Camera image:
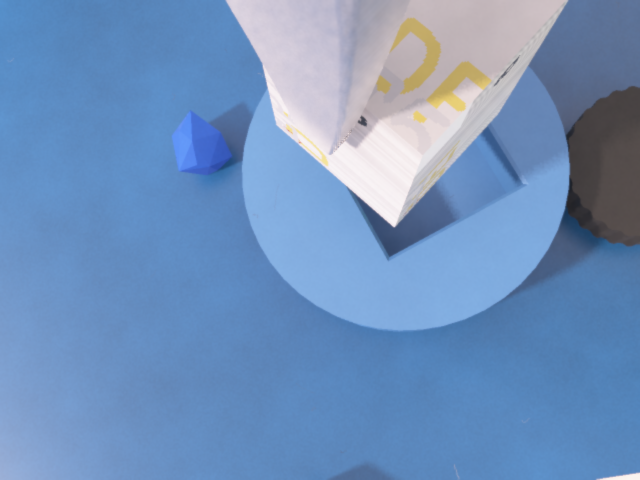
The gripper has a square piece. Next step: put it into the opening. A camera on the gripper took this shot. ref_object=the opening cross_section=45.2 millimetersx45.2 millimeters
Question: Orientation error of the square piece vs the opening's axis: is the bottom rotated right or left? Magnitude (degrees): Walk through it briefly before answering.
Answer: Bottom at (387, 119)
50 mm back along its center line: (406, 24)
If it were straight, that would be at (384, 37)
The difference has a component of 21.1 px right
At about 5.14 px/mm, that's 21.1 / 5.14 = 4.1 mm
Its tail end leans asin(4.1 / 50) = 5° that way, so its bottom points left
Answer: Left, 5°
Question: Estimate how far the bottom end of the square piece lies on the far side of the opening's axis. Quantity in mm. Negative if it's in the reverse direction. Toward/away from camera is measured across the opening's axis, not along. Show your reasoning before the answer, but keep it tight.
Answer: Bottom at (387, 119), opening at (418, 155)
Gap along the axis ≈ 25.4 mm
Pushed straight in, it lands at (388, 146)
Its miss has a component of 8.9 px away from the camera
Scale that way ≈ 3.2 px/mm
Offset = 8.9 / 3.2 = 2.8 mm
Answer: 2.8
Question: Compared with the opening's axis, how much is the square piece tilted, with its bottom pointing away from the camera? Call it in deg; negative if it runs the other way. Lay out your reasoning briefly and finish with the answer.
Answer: If it were straight, the square piece would be seen about 18° from end-on
It's seen about 22° from end-on
Its tail end leans 22 - 18 = 4° away from the camera, so its bottom points towards the camera
Answer: -4
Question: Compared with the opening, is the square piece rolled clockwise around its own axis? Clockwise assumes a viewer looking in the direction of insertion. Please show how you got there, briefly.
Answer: Across its bottom, its midline runs from (329, 70) to (447, 169)
Matched to the opening, that would run from (349, 55) to (426, 185)
So it's rolled about 19° counterclockwise
Answer: No
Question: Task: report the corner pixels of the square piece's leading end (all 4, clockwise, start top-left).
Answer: (380, 18), (498, 113), (394, 227), (276, 124)
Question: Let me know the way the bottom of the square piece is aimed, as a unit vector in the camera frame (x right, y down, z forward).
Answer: [0.02, 0.20, 0.98]
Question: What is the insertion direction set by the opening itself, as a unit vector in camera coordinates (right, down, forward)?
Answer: [0.11, 0.15, 0.98]
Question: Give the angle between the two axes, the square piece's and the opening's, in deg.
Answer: 6°
